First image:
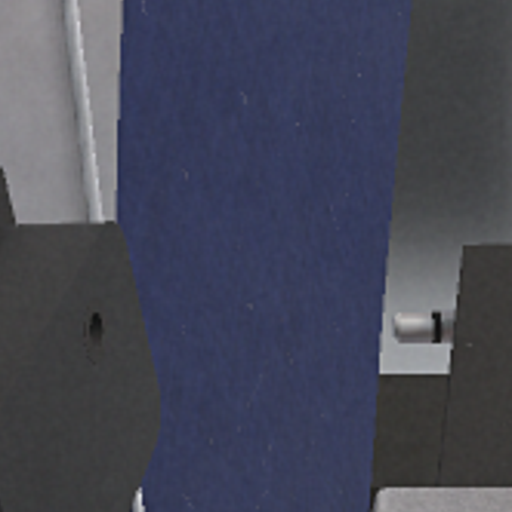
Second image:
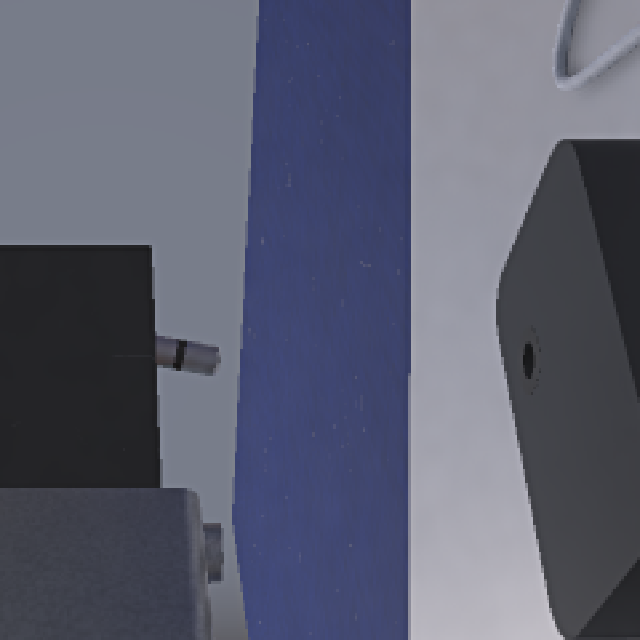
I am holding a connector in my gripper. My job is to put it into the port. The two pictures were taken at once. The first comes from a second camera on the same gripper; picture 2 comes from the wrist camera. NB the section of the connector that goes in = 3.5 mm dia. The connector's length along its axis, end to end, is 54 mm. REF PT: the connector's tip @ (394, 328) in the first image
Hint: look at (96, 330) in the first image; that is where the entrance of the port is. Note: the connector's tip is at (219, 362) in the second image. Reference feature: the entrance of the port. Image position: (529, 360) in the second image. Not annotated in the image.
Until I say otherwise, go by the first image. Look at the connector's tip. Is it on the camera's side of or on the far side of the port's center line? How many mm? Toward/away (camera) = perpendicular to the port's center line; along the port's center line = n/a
0 mm
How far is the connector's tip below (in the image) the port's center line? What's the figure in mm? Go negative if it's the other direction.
0
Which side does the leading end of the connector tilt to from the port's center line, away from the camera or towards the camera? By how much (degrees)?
11° towards
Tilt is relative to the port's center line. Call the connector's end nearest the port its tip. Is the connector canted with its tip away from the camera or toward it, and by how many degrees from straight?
Tip toward the camera, 11°
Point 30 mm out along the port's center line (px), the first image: (347, 327)
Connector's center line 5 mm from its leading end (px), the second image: (176, 354)
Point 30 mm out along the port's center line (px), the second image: (265, 361)
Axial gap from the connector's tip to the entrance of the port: 35 mm
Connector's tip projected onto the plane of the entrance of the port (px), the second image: (529, 361)
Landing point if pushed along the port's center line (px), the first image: (95, 331)
